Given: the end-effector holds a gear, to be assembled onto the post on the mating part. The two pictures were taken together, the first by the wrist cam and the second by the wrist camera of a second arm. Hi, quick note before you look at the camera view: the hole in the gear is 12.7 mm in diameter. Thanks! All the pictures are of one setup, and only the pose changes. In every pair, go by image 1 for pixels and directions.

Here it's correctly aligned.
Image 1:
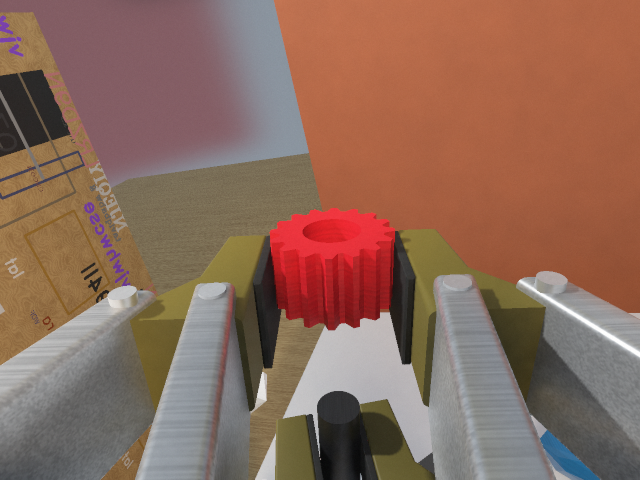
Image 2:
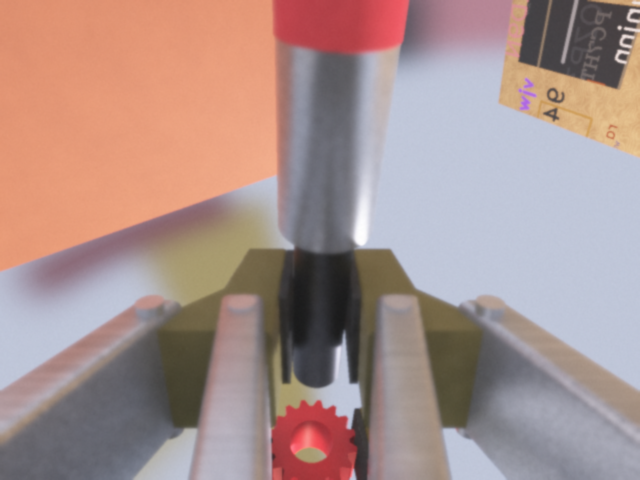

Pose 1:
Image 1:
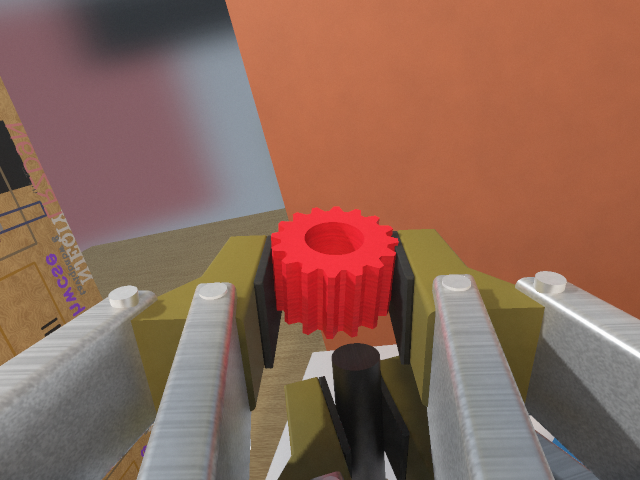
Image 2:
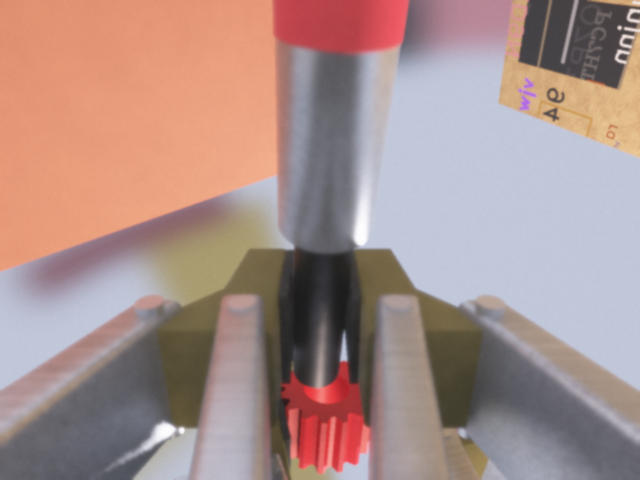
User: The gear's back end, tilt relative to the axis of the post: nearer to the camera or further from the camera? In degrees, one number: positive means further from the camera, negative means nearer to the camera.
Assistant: -16
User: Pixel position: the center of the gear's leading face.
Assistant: (332, 296)
